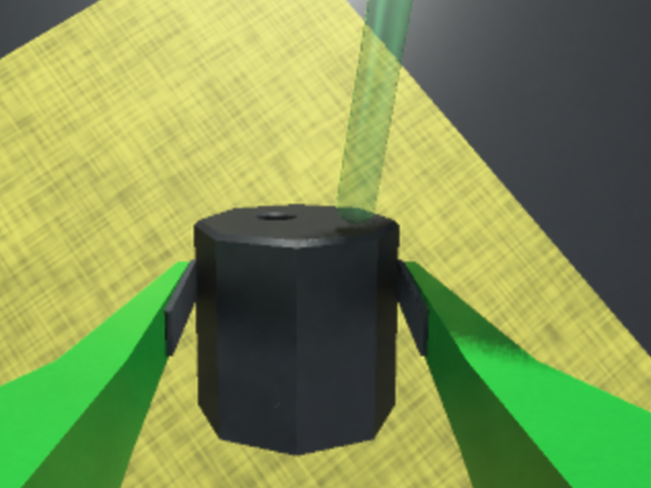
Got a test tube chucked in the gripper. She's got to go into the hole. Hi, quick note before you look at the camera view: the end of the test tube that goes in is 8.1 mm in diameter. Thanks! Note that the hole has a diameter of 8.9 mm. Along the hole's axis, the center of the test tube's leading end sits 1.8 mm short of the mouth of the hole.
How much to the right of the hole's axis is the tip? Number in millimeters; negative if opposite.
+16.6
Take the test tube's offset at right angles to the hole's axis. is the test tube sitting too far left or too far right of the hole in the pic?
too far right
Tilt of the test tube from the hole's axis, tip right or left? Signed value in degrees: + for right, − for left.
-8
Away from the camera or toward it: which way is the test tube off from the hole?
toward
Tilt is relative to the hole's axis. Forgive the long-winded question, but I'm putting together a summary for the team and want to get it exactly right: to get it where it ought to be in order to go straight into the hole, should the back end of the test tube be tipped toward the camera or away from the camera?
Away
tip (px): [352, 221]
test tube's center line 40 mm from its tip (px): [386, 24]
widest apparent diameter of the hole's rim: 39 px
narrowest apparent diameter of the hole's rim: 7 px
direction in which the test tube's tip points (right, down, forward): [-0.13, 0.93, 0.34]
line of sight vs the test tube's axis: 69°
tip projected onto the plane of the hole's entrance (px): [352, 230]
